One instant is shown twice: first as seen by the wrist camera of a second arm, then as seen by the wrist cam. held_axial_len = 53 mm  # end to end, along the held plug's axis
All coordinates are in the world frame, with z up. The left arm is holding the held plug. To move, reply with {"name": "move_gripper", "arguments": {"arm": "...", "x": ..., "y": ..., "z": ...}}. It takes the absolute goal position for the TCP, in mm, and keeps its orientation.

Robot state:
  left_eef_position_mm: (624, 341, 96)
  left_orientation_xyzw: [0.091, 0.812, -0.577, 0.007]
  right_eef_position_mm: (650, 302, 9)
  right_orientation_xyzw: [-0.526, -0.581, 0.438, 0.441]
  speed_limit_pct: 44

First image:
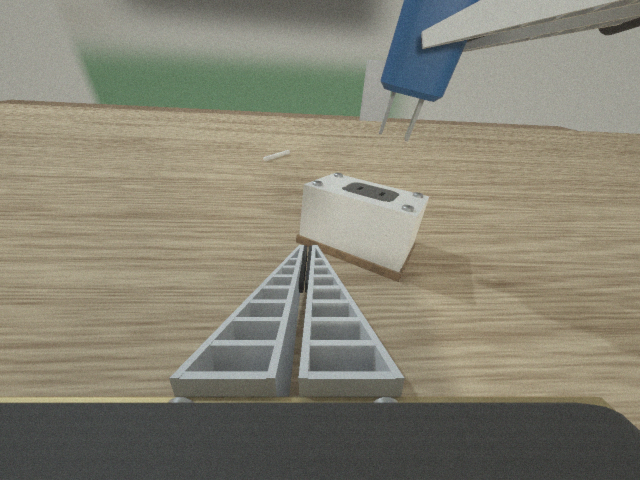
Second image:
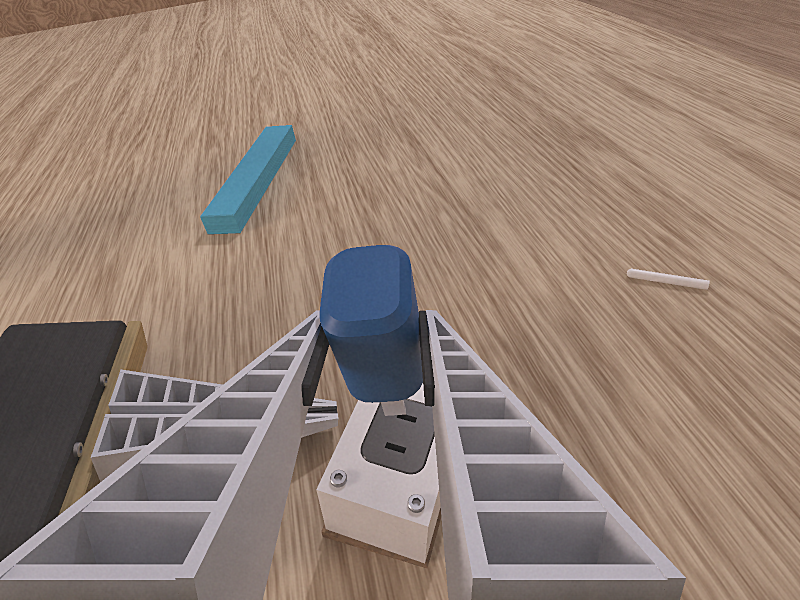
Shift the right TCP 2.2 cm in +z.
{"name": "move_gripper", "arguments": {"arm": "right", "x": 650, "y": 302, "z": 31}}
